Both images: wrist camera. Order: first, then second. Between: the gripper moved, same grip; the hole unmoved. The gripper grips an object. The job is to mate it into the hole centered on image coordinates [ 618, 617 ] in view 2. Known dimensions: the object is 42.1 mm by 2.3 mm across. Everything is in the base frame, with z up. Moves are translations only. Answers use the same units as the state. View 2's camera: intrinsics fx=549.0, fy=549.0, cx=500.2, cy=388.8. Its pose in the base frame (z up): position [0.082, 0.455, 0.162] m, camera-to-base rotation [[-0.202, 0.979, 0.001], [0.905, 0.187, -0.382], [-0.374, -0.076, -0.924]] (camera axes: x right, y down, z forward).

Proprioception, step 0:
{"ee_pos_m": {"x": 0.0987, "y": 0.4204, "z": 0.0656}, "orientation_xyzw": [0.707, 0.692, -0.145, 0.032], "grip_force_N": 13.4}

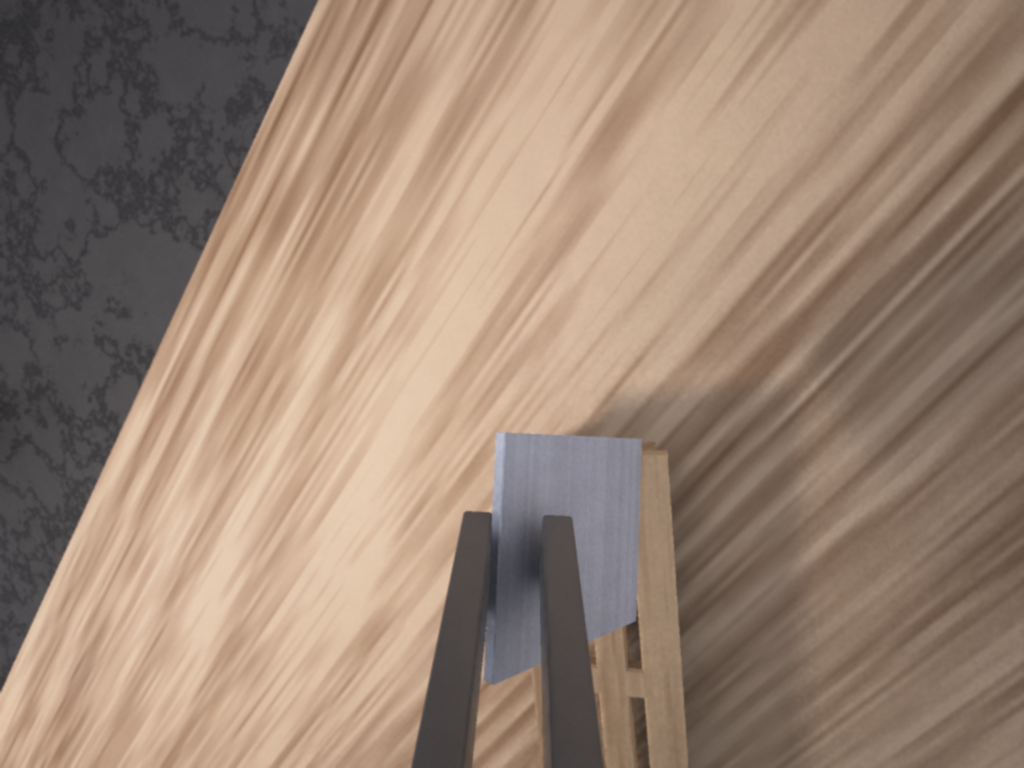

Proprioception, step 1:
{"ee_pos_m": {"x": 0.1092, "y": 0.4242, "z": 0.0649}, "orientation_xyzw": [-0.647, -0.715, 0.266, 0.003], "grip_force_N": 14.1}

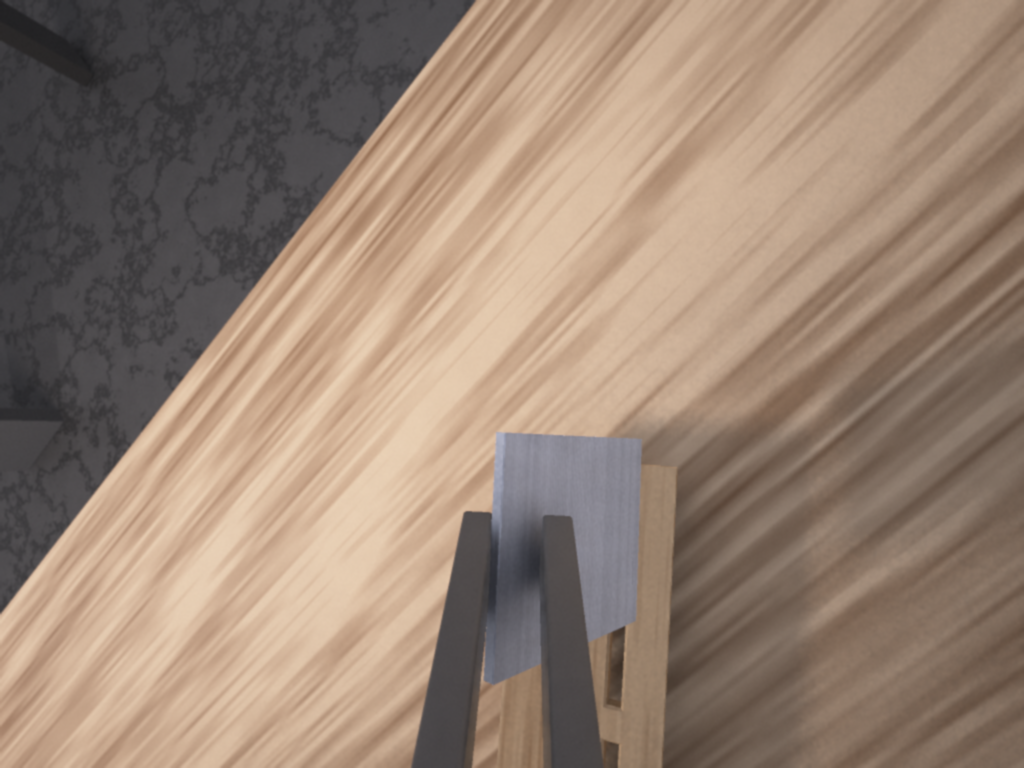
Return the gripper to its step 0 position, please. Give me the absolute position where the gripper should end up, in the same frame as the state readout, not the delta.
{"x": 0.0987, "y": 0.4204, "z": 0.0656}
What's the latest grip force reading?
14.1 N
